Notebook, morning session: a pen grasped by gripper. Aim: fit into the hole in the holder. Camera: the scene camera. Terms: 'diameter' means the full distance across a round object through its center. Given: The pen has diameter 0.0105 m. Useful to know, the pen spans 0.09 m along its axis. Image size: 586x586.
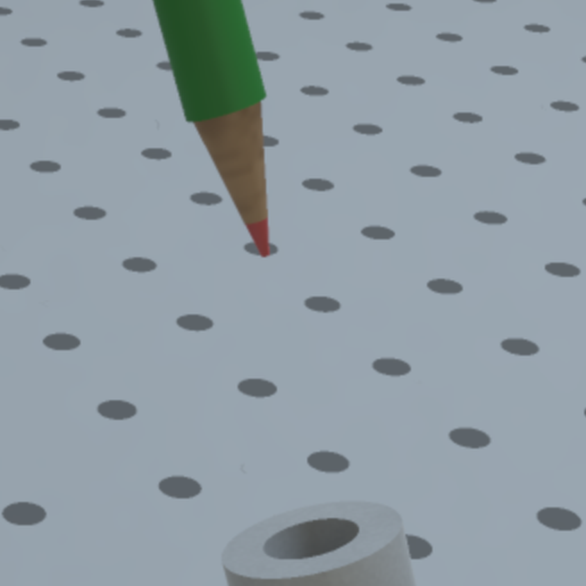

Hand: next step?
Swing the pen's rear end 2 degrees right, pivoting on its leading end. Shift the pen 0.003 m left and 0.009 m toward the camera. Then guide it straight in.
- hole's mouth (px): (310, 538)
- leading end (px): (265, 256)
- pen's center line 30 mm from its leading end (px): (204, 28)
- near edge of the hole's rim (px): (314, 556)
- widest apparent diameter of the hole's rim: 98 px
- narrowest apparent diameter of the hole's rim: 36 px
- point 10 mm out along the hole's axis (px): (294, 469)
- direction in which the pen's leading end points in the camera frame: [0.31, 0.89, 0.34]
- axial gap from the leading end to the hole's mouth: 0.037 m
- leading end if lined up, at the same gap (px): (249, 276)
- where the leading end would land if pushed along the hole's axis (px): (324, 510)
